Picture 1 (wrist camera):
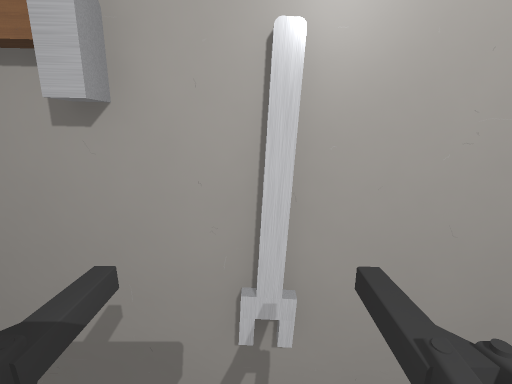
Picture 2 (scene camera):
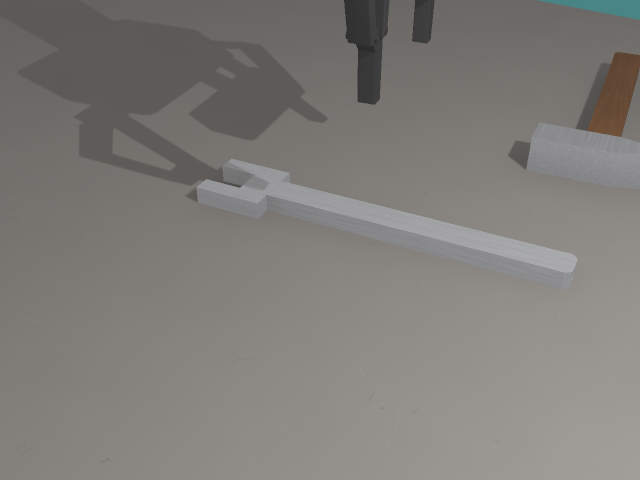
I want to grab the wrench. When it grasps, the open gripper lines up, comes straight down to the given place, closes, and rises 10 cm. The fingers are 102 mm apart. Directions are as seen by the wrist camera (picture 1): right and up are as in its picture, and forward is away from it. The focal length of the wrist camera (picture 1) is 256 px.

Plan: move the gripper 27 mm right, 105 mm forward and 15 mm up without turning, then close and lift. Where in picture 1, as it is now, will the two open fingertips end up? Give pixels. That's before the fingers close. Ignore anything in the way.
[217, 218] and [339, 218]

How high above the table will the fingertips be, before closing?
7 mm

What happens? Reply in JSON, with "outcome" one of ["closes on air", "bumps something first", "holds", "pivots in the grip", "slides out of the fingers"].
{"outcome": "holds"}

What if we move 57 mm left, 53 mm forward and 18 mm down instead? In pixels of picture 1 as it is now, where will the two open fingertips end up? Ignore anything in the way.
[73, 278] and [233, 279]
